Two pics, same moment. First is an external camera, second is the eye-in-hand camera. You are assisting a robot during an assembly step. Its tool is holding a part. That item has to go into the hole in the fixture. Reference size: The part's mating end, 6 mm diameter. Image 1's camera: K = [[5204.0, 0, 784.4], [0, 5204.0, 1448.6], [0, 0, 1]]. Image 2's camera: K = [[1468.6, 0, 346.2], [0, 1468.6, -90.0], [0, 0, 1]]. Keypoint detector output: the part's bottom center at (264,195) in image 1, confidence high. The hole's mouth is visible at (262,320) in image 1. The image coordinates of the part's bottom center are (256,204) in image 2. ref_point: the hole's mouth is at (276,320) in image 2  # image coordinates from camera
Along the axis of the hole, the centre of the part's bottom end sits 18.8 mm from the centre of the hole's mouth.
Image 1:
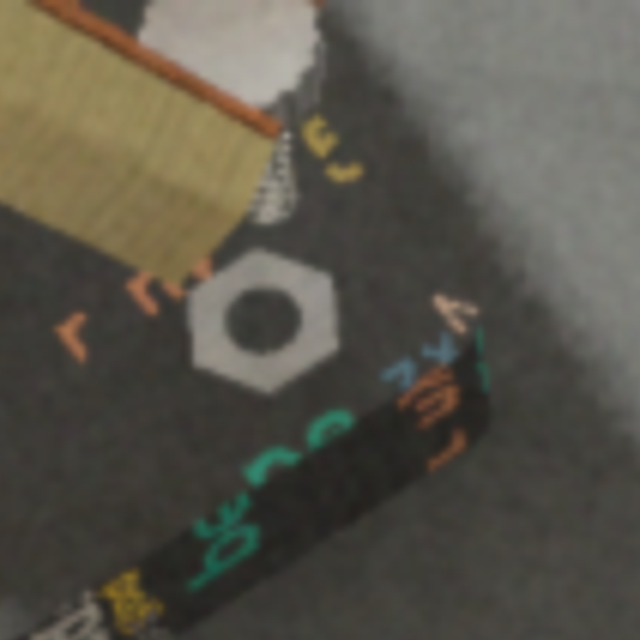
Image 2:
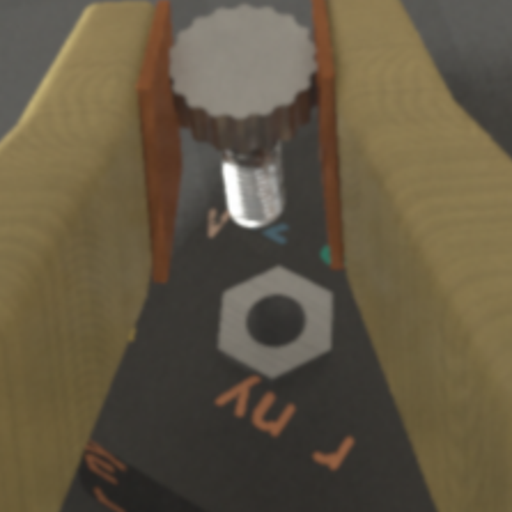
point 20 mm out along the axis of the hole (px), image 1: (233,191)
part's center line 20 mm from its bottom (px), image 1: (233,55)
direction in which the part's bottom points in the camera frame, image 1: [0.03, 0.33, 0.94]
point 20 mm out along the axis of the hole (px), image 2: (266,213)
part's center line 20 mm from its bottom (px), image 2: (244,78)
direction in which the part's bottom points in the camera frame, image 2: [0.02, 0.74, 0.67]
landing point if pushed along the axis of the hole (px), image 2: (265,304)
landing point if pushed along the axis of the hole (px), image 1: (290,316)

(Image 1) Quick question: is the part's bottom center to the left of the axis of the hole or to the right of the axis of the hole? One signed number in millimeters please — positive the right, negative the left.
2

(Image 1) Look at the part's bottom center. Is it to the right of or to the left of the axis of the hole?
right

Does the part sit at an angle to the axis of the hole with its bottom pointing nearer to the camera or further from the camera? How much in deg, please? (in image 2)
0 deg

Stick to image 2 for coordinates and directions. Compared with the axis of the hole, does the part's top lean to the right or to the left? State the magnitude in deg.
0 deg
